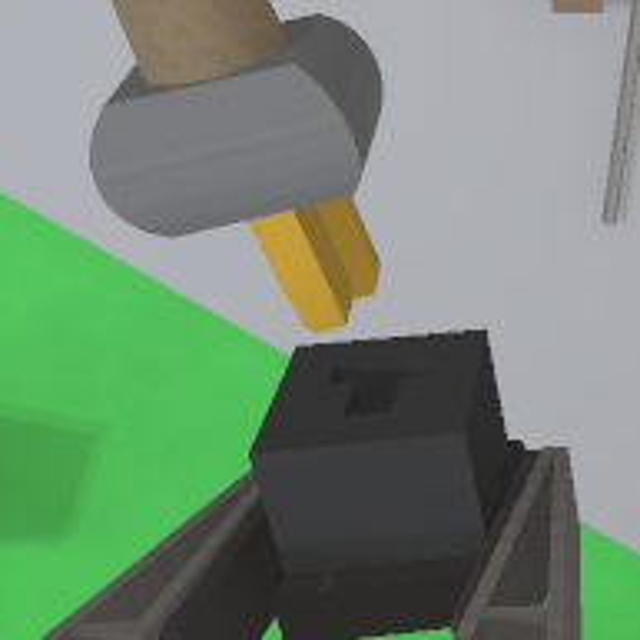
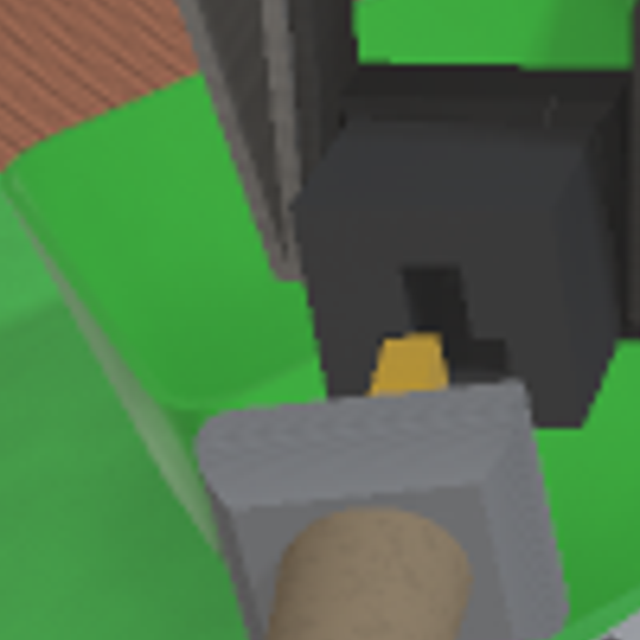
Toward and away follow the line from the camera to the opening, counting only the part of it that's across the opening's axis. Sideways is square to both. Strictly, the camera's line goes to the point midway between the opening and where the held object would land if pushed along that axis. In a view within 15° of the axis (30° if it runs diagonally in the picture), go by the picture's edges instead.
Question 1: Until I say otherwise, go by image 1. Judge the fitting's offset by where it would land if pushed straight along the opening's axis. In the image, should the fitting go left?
No
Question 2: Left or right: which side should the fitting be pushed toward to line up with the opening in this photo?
right
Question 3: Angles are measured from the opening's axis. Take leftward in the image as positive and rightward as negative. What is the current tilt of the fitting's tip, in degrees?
-9°
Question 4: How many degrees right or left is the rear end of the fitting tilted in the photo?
9° left.
